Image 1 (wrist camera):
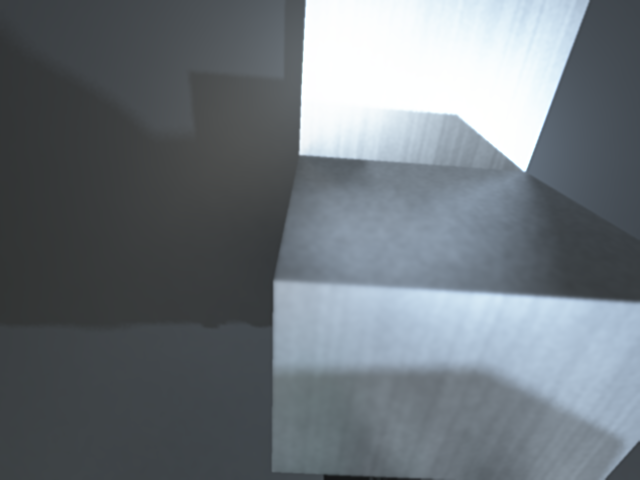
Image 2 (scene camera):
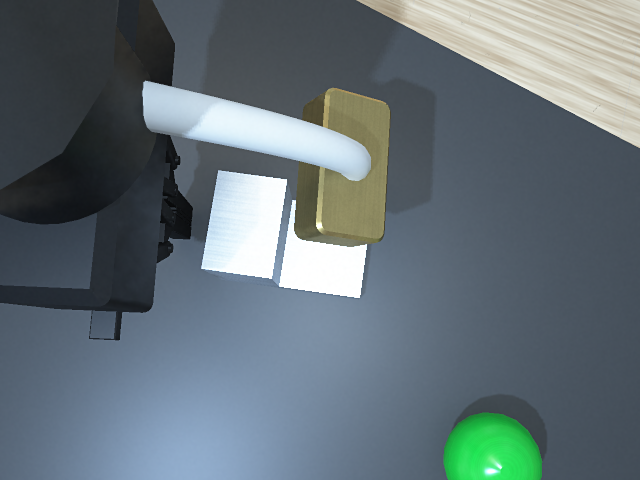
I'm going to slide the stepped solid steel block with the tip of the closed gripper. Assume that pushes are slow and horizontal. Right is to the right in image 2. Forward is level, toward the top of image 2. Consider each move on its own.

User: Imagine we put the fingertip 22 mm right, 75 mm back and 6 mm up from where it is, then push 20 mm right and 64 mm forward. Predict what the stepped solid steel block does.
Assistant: It slides, and turns clockwise by about 30° (seen from above).

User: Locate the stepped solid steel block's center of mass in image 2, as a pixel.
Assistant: (267, 236)

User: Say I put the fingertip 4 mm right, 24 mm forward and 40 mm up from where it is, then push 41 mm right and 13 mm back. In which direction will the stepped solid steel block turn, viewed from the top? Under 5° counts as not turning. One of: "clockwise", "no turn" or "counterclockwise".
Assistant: clockwise

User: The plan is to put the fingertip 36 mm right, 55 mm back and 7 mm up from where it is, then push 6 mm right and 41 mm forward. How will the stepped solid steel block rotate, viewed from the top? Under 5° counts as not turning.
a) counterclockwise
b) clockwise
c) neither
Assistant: b
